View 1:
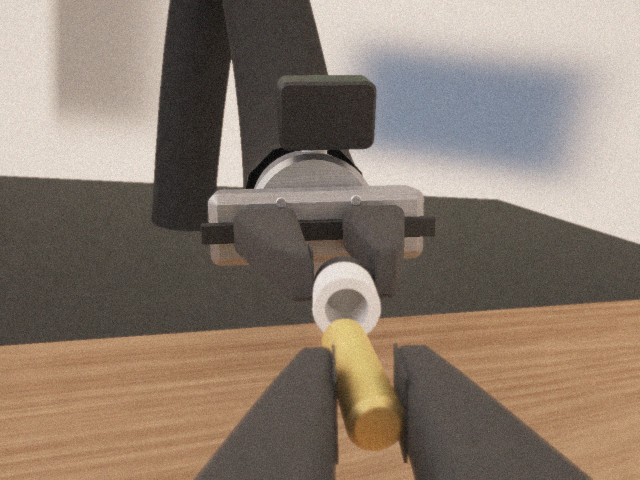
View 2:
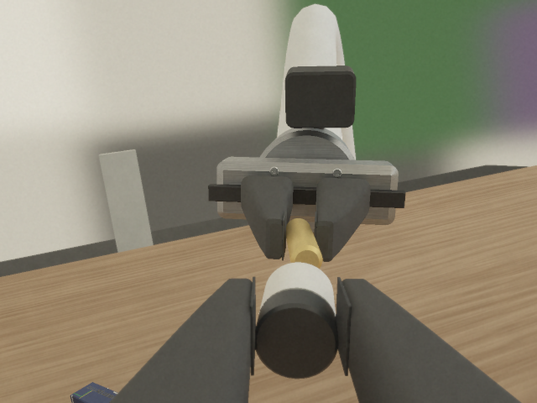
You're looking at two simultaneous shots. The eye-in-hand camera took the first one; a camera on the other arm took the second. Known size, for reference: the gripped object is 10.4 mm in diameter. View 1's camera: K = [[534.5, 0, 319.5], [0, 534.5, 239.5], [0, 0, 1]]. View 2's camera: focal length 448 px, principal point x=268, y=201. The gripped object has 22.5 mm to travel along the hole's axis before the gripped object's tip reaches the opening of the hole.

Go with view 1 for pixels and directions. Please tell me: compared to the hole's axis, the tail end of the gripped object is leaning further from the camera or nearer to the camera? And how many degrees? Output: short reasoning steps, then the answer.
If it were straight, the gripped object would be seen about 22° from end-on
It's seen about 25° from end-on
Its tail end leans 25 - 22 = 3° further from the camera, so its leading end points nearer to the camera
So: 3 deg further

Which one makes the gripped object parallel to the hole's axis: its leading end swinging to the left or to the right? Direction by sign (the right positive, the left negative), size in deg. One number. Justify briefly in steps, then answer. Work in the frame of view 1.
Leading end at x=343, y=337
30 mm back along its center line: x=368, y=404
If it were straight, that would be at x=350, y=400
The difference has a component of 17.1 px to the right
At about 5.54 px/mm, that's 17.1 / 5.54 = 3.1 mm
Its tail end leans asin(3.1 / 30) = 6° that way, so its leading end points to the left
So: +6

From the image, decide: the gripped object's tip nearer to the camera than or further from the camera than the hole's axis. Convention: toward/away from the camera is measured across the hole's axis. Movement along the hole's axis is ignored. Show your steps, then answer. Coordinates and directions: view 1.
View 1: leading end at x=343, y=337, hole at x=346, y=309
View 2: leading end at x=306, y=261, hole at x=298, y=294
Let g be the gap along the axis, d the offset away from view 1's camera, and s the offset to the right in view 1
s ≈ -1.9 mm
In view 1 it looks 6.4 mm out along the axis: 0.33 g + 0.95 d + 0.02 s = 6.4
In view 2 it looks 10.4 mm out along the axis: 0.43 g - 0.9 d + 0.08 s = 10.4
Solving: g = 22.4 mm, d = -1.0 mm
So: Nearer
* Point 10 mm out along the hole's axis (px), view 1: x=348, y=322
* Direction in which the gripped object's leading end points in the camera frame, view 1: [-0.11, -0.22, 0.97]
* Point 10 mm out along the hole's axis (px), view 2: x=299, y=279
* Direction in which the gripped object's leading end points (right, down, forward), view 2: [0.01, 0.21, -0.98]
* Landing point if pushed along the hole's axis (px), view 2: x=306, y=291
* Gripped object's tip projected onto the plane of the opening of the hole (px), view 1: x=339, y=306

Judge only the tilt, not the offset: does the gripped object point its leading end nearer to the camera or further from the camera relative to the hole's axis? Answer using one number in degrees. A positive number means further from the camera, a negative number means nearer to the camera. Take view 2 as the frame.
-2
